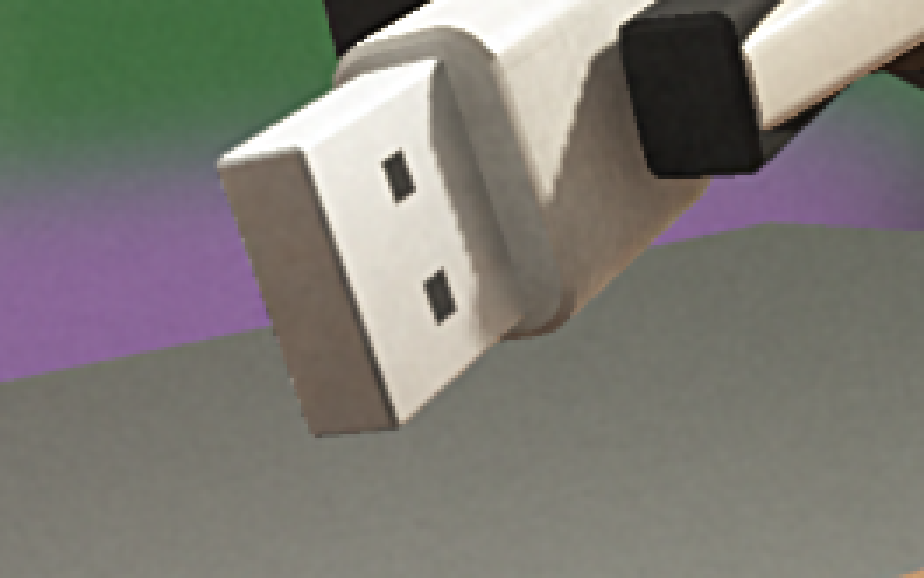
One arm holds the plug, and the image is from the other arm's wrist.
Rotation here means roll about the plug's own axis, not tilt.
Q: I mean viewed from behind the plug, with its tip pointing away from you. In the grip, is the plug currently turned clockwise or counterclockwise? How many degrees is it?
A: clockwise, 6 deg
